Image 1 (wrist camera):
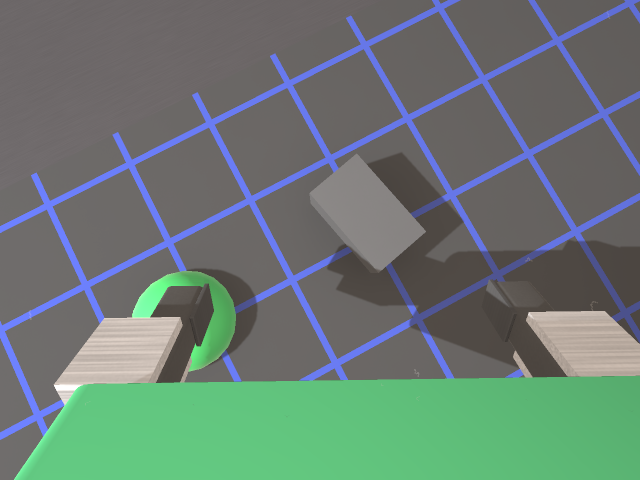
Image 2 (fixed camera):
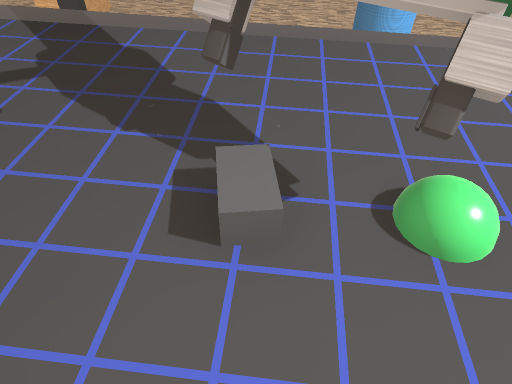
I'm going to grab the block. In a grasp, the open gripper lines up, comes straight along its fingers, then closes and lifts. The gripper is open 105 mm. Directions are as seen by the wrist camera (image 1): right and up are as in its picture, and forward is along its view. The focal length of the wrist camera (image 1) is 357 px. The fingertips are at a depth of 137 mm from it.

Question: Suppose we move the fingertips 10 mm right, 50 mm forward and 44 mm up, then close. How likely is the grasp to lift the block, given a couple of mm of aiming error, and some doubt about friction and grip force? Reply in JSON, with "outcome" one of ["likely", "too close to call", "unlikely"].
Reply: {"outcome": "likely"}

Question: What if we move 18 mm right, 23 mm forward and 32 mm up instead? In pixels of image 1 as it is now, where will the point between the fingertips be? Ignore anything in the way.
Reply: (383, 215)

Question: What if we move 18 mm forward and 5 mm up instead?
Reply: (345, 276)

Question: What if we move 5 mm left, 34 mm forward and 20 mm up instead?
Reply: (331, 241)

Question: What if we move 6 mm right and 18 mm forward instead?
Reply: (358, 288)

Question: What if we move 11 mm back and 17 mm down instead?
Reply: (350, 347)

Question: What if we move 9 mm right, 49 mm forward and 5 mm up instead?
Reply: (358, 271)

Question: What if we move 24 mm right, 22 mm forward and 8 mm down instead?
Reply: (397, 304)
